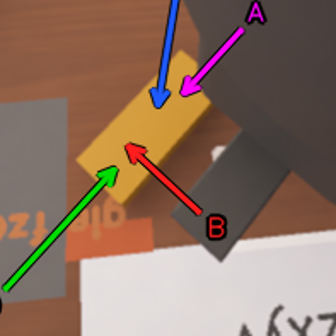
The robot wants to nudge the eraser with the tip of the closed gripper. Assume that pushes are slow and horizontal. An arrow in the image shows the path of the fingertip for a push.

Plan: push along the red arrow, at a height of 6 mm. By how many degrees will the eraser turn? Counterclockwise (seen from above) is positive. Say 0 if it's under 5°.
-22
